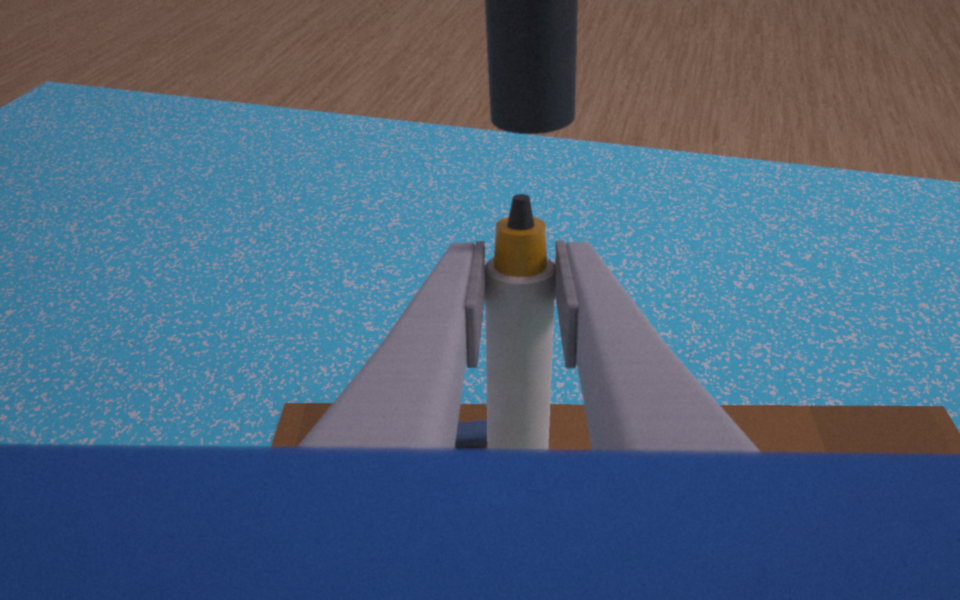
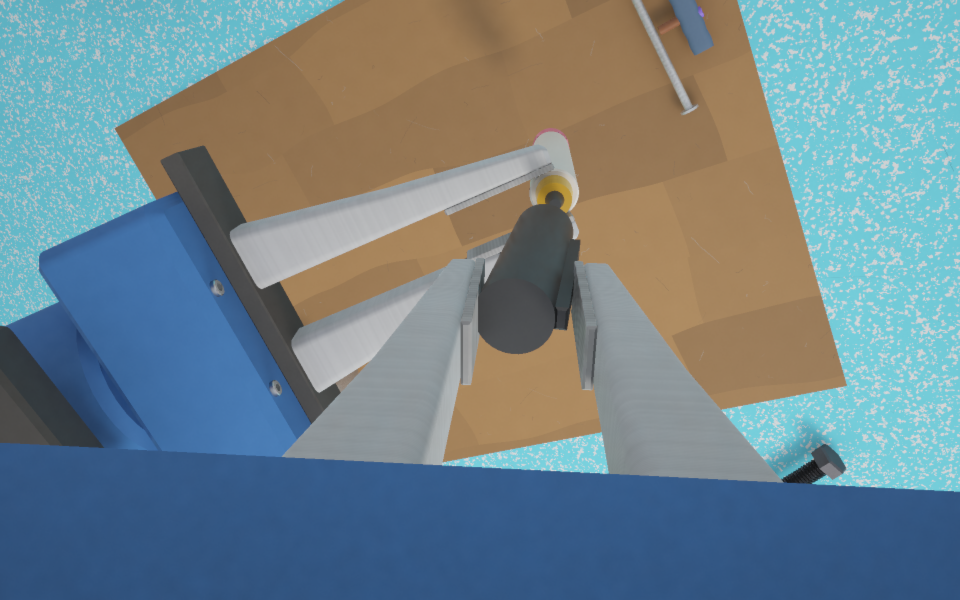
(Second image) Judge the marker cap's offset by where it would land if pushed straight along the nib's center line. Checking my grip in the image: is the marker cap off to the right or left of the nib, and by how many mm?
Left, 3 mm
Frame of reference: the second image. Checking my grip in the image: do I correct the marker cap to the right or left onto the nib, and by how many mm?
Right, 3 mm
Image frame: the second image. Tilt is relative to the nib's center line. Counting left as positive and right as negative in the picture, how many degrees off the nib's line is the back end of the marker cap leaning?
6°
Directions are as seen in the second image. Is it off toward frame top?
No
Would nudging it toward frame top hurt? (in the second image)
No
